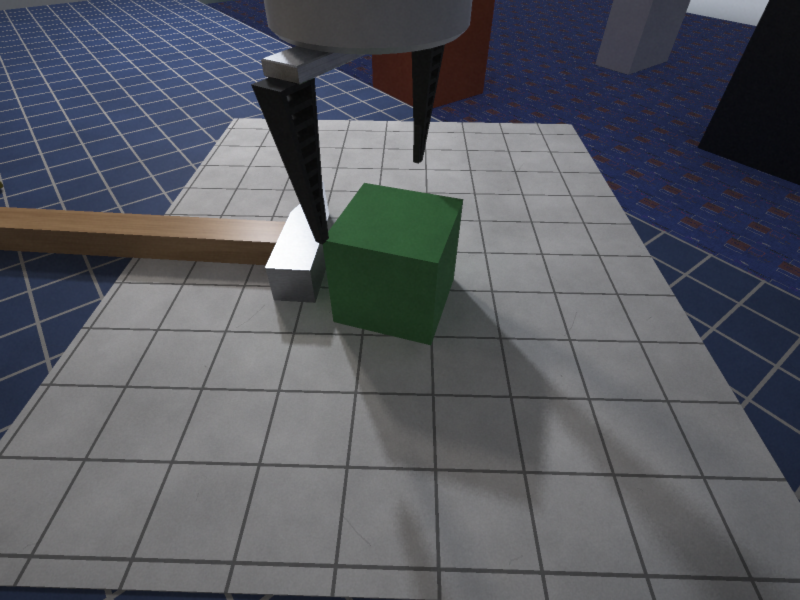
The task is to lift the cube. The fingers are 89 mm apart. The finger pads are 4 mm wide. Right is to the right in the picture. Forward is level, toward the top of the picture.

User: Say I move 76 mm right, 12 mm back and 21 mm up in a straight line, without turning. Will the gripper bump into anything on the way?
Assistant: No
